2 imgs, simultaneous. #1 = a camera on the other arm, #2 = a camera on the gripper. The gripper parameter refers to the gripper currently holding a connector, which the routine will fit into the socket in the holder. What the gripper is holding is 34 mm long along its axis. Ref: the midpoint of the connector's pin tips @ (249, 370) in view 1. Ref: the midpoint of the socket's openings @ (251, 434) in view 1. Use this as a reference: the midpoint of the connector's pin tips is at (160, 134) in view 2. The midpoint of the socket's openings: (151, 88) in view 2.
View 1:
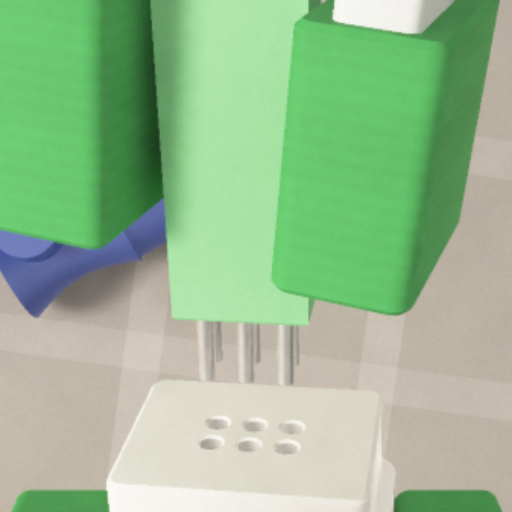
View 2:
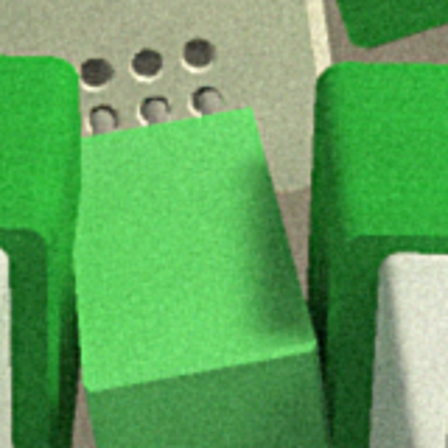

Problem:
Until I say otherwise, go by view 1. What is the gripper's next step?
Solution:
It's lined up and straight, so slide it straight in.
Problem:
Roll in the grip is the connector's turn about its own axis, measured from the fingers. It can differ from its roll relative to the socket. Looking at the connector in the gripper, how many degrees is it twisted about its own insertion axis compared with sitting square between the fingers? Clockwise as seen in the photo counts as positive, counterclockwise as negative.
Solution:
-9.8°
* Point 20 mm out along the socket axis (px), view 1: (244, 228)
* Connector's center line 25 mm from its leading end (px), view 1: (241, 85)
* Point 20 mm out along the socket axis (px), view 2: (177, 229)
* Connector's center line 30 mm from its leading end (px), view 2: (204, 388)
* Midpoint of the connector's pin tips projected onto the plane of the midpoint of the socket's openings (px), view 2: (152, 92)
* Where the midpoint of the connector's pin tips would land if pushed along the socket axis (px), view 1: (252, 433)
